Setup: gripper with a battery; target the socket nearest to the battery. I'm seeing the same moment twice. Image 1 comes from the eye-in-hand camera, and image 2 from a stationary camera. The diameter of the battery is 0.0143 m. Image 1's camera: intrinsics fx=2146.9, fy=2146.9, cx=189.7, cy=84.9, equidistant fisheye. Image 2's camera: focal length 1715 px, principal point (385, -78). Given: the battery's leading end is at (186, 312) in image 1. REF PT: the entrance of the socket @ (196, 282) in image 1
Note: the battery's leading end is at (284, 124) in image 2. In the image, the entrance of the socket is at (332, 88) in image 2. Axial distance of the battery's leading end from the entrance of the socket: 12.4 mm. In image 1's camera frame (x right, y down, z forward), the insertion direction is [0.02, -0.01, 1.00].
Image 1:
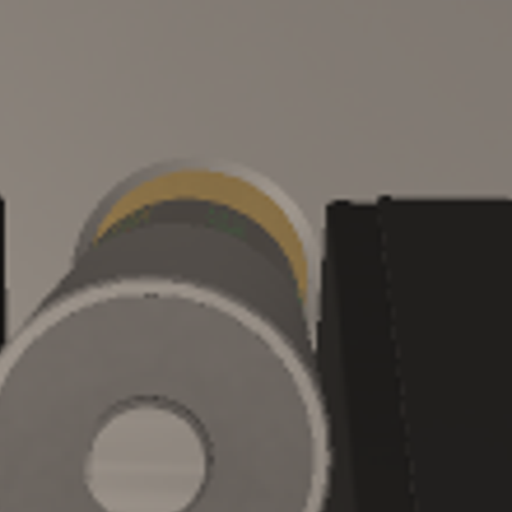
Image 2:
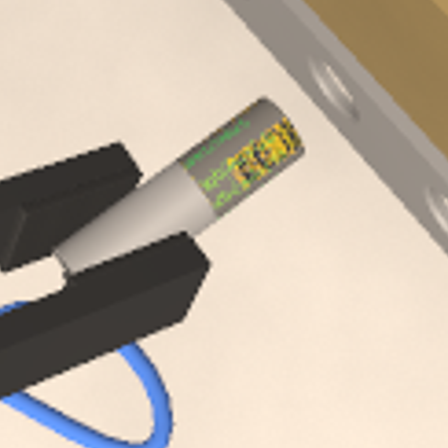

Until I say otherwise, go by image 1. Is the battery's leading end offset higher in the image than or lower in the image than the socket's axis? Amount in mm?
Lower, 1 mm
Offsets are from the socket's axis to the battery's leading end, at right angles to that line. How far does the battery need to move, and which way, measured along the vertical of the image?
1 mm toward the top
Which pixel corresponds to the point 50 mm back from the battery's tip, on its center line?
(149, 458)
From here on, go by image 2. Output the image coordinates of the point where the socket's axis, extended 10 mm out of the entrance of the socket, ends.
(293, 117)
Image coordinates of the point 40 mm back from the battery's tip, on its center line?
(117, 248)
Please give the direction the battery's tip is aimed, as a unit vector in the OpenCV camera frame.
[0.77, -0.55, 0.31]
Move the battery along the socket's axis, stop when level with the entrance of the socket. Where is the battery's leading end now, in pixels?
(333, 88)
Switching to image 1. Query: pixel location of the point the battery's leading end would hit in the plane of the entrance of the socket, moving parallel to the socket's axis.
(189, 291)
